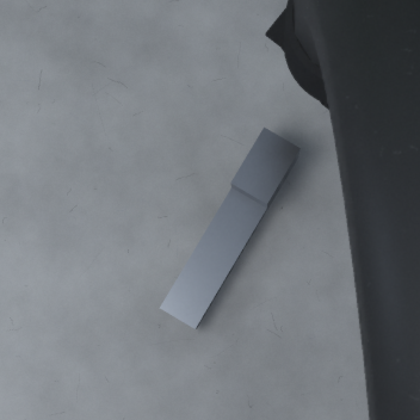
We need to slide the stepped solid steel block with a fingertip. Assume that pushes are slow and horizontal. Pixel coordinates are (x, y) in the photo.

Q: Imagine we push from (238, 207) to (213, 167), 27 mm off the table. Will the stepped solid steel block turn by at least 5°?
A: No
